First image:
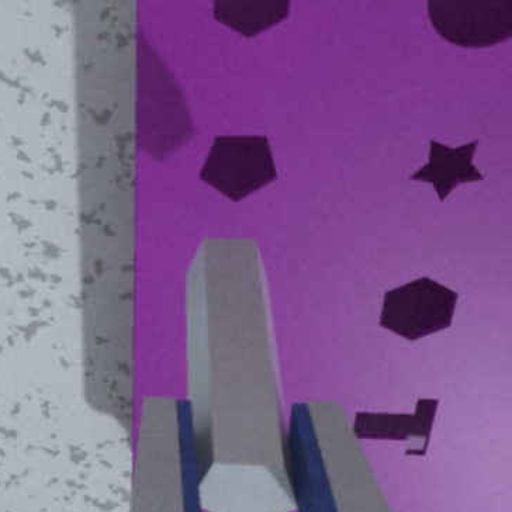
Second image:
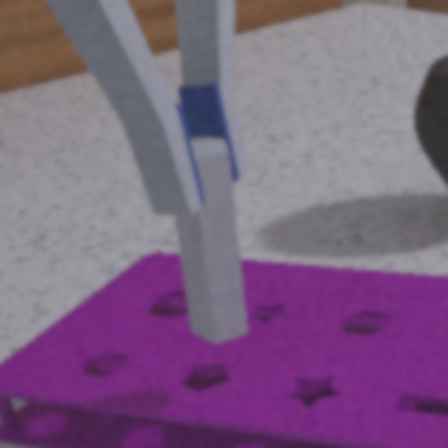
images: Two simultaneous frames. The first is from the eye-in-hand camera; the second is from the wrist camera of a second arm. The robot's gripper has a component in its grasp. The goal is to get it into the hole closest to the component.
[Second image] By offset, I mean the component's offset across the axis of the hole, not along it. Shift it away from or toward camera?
Away
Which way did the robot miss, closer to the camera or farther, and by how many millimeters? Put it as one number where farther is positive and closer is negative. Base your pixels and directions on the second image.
-9.2 mm
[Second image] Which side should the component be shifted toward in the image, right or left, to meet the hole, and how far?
Left, 7.5 mm
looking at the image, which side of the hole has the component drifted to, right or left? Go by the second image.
right
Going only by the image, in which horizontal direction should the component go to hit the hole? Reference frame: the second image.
Leftward
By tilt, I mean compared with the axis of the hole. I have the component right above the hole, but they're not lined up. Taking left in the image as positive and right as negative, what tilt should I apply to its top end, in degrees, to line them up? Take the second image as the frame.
4°
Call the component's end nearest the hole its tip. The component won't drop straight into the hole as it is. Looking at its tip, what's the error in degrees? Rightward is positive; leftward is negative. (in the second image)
-4°
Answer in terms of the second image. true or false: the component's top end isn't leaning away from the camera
true
